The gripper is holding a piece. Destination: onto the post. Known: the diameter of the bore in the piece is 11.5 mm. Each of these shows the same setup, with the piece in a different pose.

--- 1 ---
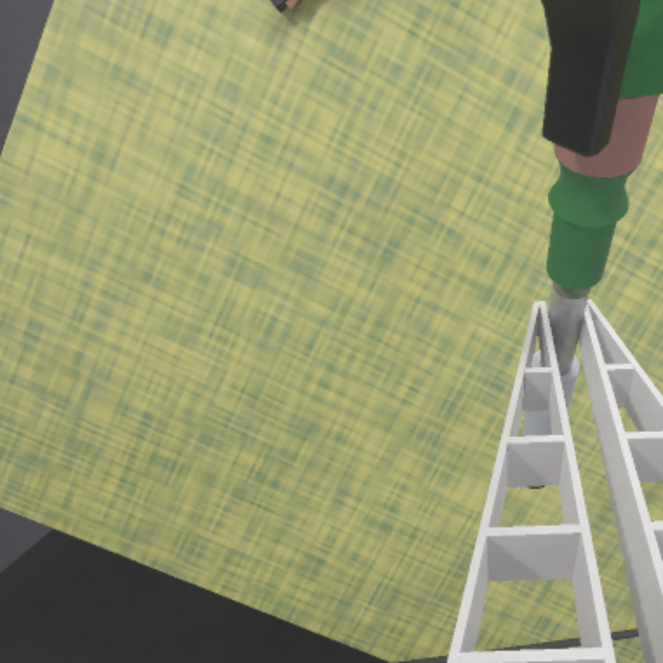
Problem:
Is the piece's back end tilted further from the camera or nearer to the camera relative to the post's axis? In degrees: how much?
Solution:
0°
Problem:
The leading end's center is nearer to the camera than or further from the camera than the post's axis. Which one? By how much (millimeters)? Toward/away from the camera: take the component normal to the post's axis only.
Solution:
0.0 mm
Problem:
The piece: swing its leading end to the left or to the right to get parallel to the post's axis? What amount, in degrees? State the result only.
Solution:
0°
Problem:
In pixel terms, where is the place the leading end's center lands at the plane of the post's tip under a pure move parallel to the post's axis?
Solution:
(571, 285)
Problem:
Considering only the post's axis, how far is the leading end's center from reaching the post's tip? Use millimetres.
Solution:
6.3 mm

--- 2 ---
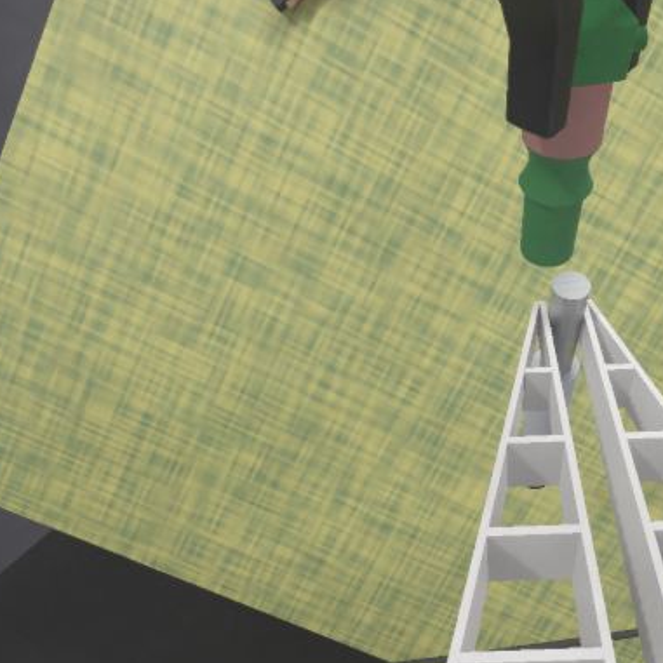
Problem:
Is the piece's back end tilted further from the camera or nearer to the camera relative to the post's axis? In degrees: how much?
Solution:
0°
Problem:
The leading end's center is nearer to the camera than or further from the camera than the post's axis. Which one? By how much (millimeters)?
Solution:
10.6 mm further
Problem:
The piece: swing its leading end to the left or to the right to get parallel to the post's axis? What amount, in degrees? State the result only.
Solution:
0°
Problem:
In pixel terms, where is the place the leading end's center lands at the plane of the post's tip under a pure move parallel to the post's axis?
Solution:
(545, 254)
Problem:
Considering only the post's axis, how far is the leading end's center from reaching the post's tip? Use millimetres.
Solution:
2.1 mm

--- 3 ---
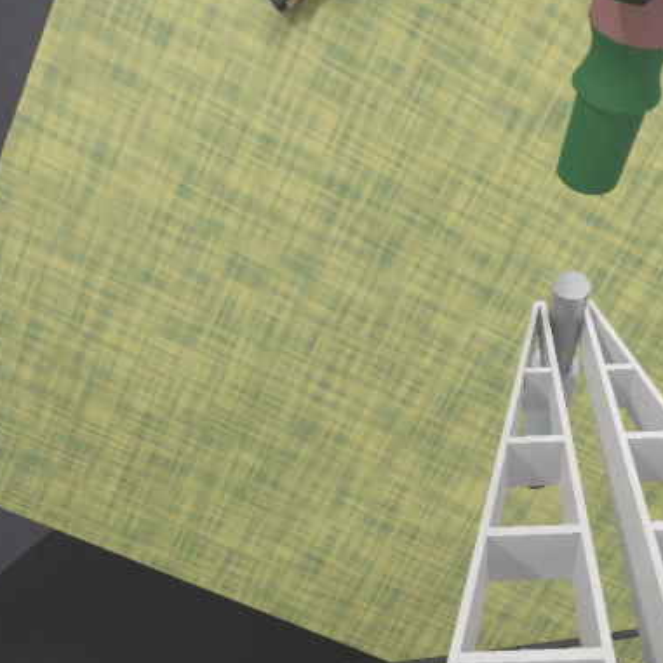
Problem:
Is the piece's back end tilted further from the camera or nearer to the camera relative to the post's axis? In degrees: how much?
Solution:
3° nearer
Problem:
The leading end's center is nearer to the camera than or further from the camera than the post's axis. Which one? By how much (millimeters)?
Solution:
8.7 mm further
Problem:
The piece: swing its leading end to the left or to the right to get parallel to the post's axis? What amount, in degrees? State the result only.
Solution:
6° right
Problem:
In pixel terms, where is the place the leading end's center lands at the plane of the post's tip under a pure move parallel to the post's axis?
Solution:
(570, 262)
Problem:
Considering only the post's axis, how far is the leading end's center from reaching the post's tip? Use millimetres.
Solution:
30.6 mm

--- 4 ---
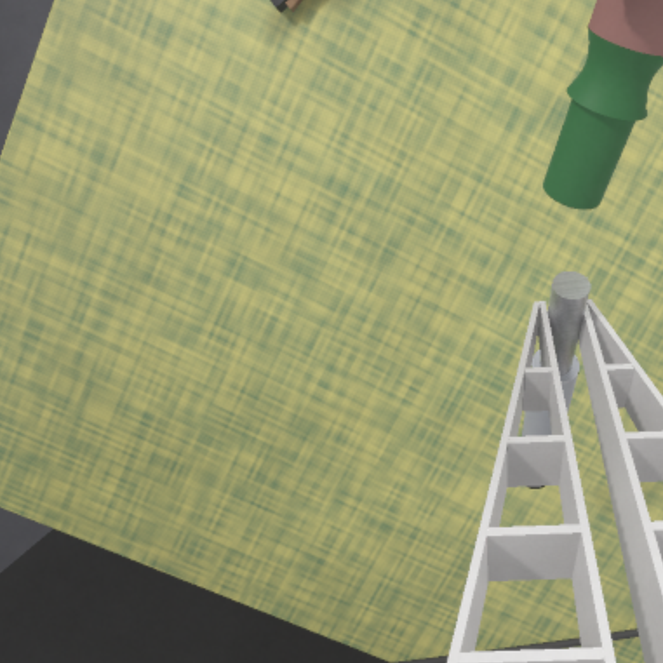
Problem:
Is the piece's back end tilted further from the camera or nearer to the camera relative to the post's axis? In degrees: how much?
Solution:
13° further
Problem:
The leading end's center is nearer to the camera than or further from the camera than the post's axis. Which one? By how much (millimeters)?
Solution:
8.2 mm further
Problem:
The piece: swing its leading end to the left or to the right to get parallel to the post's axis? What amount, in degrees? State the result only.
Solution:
11° right
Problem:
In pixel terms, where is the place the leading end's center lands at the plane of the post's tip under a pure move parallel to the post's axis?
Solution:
(559, 261)
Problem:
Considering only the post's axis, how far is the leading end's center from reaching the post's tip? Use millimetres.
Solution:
24.5 mm

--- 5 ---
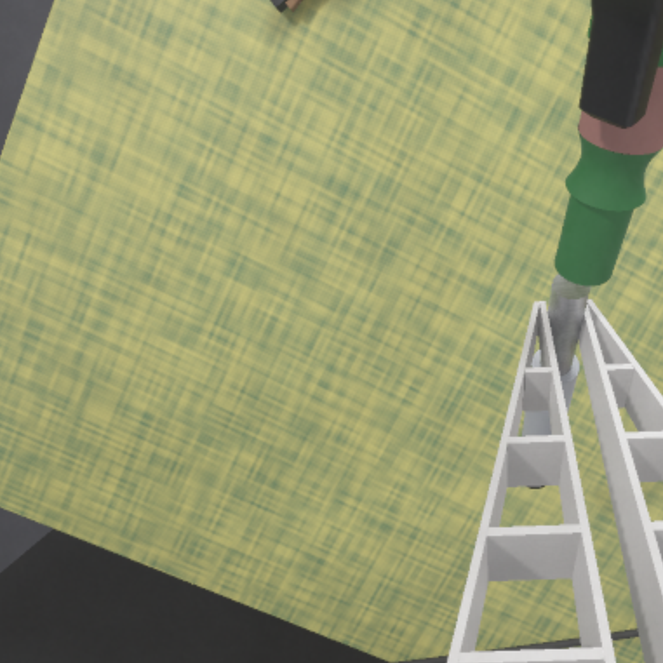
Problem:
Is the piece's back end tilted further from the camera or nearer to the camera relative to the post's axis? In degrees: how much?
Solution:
9° further
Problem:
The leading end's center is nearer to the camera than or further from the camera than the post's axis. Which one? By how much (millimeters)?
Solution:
1.6 mm nearer
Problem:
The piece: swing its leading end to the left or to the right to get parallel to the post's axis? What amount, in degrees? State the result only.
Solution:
3° right
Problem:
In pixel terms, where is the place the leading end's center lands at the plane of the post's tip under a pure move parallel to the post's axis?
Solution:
(577, 290)
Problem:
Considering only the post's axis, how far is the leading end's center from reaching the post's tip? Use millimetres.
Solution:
9.0 mm

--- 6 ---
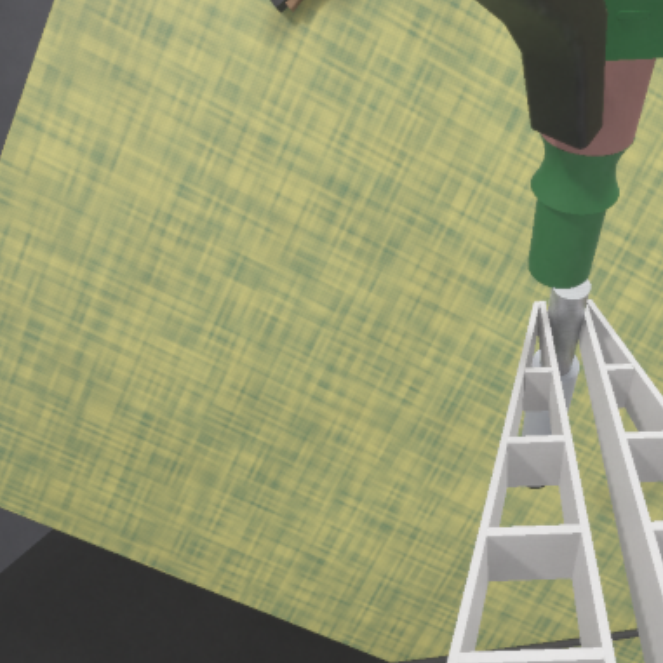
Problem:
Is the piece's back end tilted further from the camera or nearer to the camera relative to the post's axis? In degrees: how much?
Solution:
3° further
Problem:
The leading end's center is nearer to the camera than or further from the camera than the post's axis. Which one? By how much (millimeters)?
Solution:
9.5 mm nearer
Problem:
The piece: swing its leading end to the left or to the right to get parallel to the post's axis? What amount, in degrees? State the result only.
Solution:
1° right
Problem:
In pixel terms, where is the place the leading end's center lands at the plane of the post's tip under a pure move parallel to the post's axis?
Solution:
(552, 308)
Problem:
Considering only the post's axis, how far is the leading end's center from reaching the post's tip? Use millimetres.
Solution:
15.7 mm

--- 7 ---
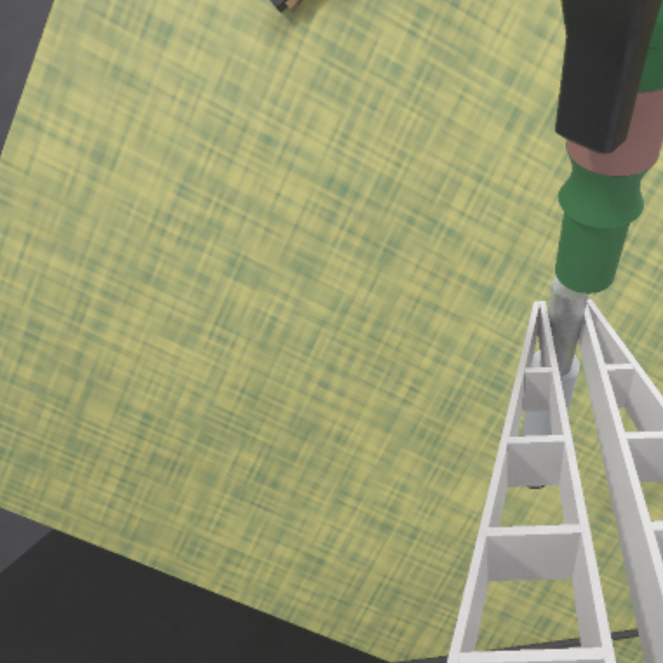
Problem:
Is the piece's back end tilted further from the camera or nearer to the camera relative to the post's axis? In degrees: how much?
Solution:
0°
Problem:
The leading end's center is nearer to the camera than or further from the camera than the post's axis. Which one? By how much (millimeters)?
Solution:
4.2 mm nearer
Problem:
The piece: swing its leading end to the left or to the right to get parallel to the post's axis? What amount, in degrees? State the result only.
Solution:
0°
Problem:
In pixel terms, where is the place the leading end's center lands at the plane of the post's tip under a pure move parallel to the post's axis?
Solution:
(578, 298)
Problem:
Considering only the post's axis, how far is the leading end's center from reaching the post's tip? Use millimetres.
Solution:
10.3 mm

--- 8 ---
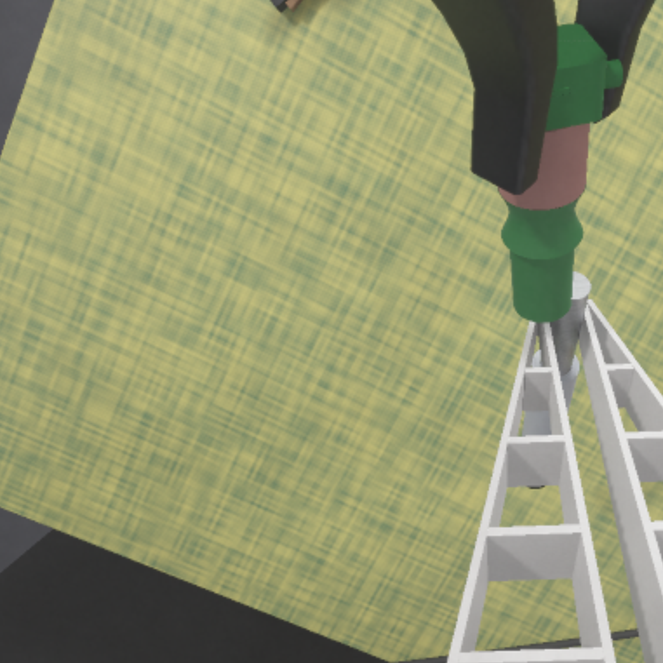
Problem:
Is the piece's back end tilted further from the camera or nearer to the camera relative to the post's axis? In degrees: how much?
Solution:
2° further
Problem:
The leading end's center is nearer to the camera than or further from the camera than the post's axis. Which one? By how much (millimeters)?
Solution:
10.3 mm nearer
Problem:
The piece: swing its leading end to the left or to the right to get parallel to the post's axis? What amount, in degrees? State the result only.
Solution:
6° left
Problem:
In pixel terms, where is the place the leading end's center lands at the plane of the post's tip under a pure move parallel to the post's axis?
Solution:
(541, 308)
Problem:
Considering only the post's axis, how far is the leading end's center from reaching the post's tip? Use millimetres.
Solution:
2.8 mm
